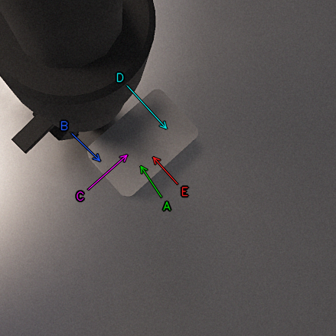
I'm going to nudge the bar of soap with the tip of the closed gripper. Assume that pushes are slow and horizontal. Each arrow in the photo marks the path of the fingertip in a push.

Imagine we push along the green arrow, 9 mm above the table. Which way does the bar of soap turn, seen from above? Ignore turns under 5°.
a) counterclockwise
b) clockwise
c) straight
b
